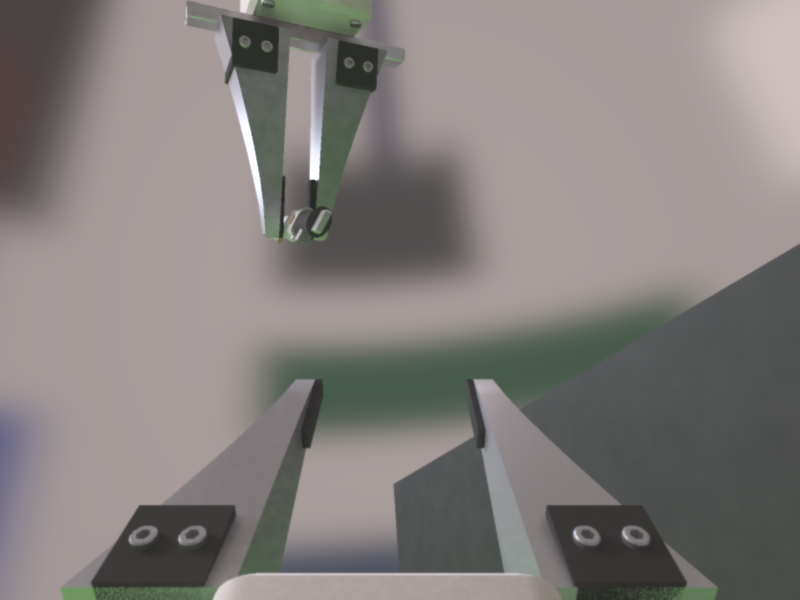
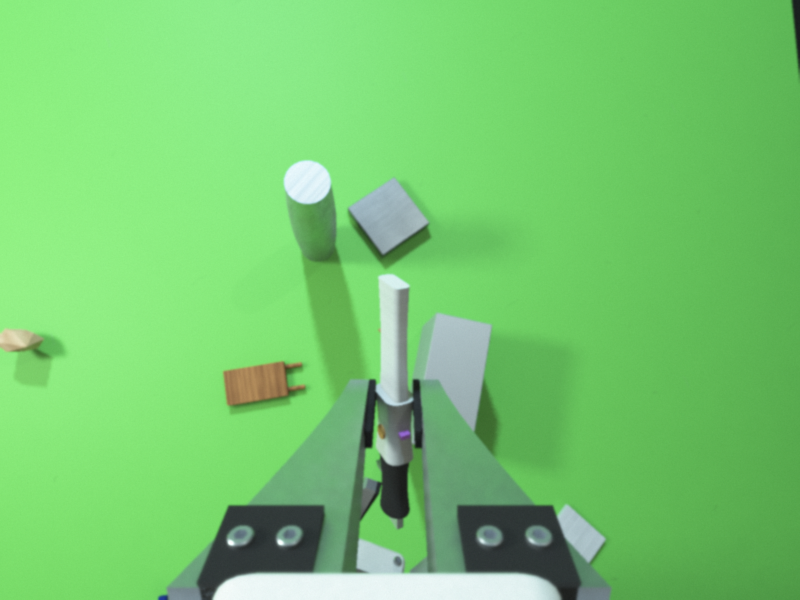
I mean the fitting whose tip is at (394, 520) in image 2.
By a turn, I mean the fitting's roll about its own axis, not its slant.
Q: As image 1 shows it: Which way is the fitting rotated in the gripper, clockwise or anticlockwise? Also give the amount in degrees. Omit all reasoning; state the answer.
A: clockwise, 26°

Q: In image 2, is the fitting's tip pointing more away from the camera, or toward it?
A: away

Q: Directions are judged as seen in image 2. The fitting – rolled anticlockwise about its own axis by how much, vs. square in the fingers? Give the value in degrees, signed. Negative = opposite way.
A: 26

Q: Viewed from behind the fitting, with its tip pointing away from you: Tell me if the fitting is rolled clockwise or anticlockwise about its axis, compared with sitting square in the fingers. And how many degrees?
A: anticlockwise, 26°
